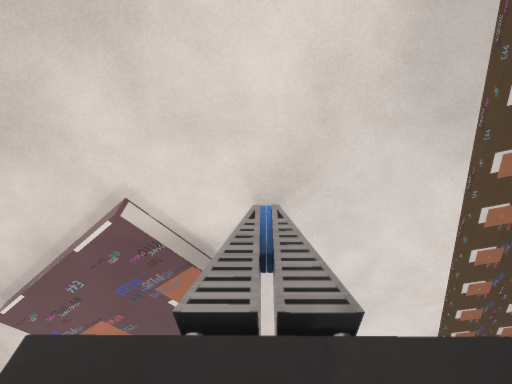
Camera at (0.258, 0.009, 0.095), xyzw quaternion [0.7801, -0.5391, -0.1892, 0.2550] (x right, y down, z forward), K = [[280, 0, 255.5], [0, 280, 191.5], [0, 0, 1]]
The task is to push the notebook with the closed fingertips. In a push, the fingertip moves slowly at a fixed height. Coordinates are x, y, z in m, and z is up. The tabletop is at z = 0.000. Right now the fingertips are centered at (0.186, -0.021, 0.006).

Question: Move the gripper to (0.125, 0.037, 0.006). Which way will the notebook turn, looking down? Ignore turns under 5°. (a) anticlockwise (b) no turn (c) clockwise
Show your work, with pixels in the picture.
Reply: The push goes from (266, 214) to (115, 267).
In the picture, it goes mostly left.
The center of mass is at (119, 303).
The push's line passes above the center of mass.
Pushing left, above the center of mass, turns it counterclockwise.
Answer: a
